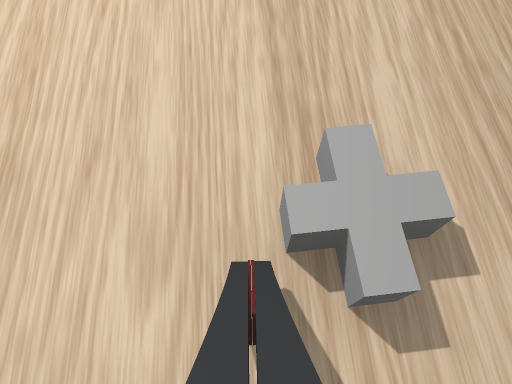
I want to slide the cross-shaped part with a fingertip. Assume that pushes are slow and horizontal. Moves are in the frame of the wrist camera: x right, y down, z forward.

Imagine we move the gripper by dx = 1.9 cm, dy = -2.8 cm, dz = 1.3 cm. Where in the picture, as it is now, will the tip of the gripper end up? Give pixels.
[292, 206]

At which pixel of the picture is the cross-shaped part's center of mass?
[359, 213]

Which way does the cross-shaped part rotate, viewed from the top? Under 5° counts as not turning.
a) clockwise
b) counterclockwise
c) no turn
a
